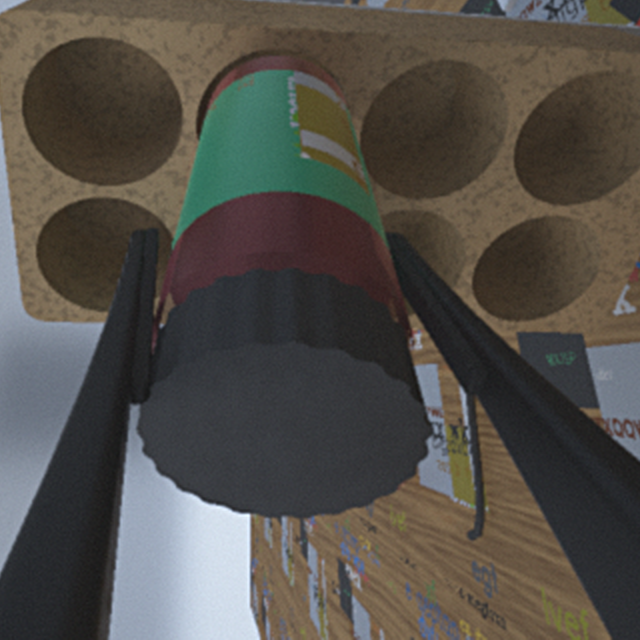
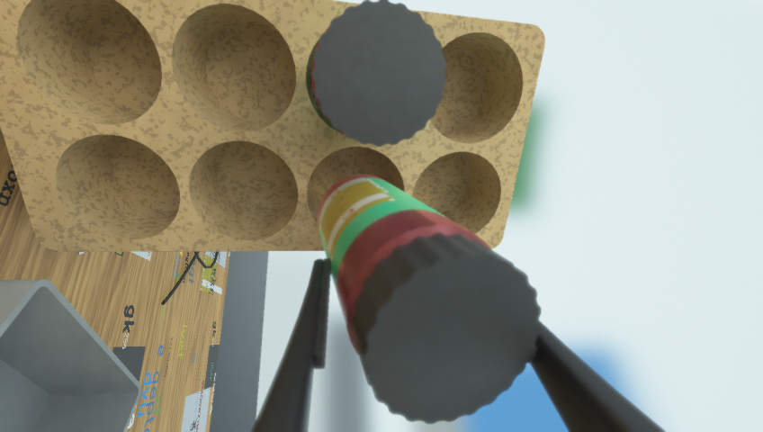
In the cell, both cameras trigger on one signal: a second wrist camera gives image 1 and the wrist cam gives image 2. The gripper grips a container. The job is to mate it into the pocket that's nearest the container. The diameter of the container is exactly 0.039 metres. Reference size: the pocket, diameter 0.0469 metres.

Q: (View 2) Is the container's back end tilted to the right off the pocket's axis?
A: yes
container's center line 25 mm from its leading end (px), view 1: [277, 166]
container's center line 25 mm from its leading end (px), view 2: [373, 233]
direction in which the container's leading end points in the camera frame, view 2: [-0.26, -0.26, 0.93]
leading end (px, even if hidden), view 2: [360, 216]
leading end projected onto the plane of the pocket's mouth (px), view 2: [358, 207]

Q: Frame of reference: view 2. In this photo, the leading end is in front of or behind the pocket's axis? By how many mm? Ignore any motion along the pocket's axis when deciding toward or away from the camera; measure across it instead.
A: 6.0 mm behind
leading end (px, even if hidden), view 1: [277, 120]
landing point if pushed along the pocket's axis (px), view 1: [272, 106]
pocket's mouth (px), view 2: [356, 195]
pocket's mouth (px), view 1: [273, 125]
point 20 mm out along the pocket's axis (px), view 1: [281, 152]

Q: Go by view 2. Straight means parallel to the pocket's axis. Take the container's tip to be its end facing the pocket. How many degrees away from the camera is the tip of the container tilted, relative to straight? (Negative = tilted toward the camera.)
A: 4°

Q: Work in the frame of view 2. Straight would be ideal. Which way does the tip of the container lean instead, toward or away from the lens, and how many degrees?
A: Away from the lens, 4°

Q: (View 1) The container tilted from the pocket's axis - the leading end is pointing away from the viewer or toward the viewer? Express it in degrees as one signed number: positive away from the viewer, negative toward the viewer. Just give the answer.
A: -3

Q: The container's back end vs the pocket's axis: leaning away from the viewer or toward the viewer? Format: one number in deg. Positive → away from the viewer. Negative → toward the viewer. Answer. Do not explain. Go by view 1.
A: 3
